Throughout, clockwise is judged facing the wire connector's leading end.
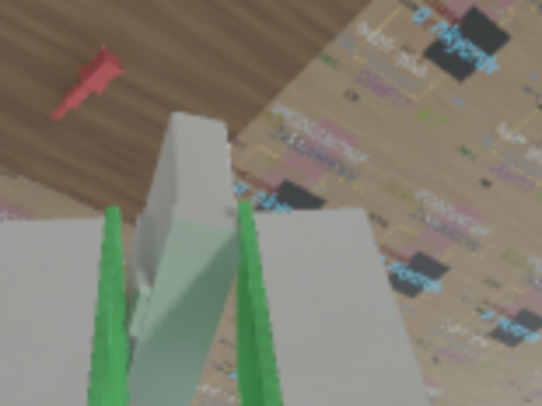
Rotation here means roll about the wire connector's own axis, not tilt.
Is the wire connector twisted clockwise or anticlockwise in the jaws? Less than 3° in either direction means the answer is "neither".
anticlockwise
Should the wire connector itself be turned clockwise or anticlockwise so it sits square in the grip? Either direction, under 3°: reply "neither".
clockwise
